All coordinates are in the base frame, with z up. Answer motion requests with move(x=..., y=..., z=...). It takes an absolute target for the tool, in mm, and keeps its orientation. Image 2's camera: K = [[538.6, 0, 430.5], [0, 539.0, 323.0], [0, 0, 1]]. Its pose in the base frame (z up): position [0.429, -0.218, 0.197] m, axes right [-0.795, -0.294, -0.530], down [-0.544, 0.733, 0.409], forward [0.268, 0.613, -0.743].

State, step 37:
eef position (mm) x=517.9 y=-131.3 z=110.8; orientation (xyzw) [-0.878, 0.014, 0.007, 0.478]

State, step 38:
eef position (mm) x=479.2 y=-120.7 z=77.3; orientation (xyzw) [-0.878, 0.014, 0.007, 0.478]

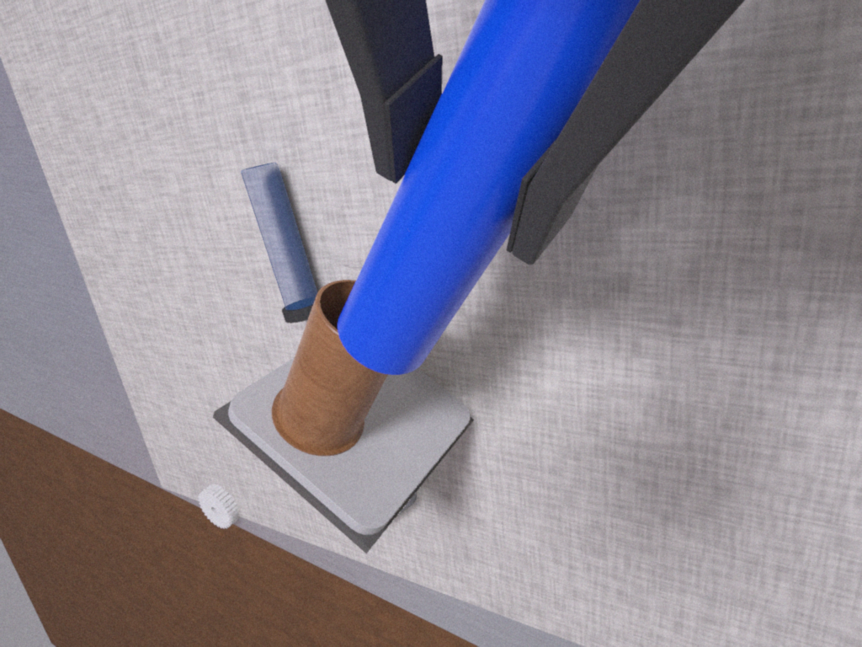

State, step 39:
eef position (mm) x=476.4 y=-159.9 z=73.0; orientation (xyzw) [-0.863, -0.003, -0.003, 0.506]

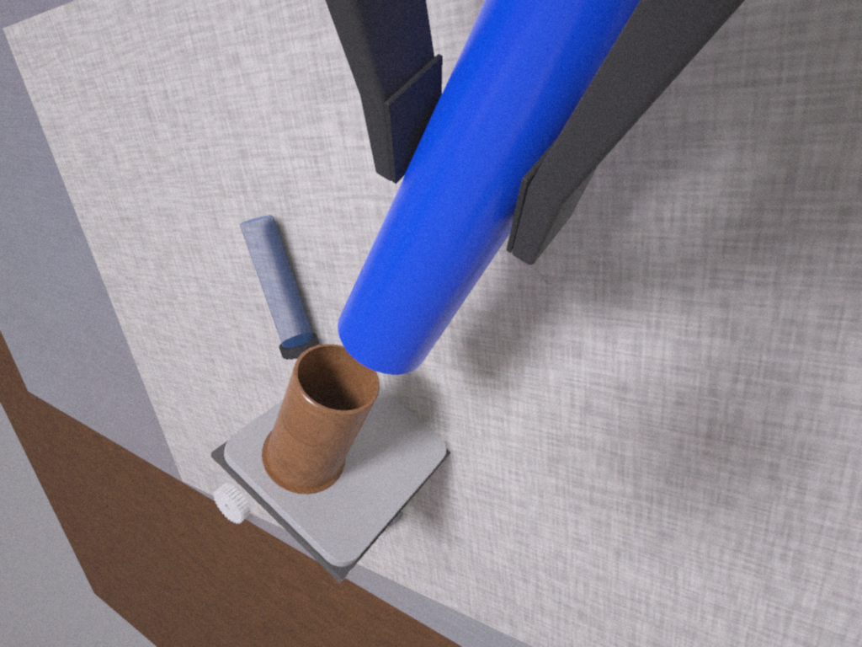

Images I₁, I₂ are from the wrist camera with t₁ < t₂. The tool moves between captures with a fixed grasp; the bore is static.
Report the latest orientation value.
[-0.863, -0.003, -0.003, 0.506]
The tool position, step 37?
x=517.9 y=-131.3 z=110.8
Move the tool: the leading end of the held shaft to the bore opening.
move(x=493.5, y=-119.3, z=65.3)
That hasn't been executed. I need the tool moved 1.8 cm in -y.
move(x=476.4, y=-177.9, z=73.0)
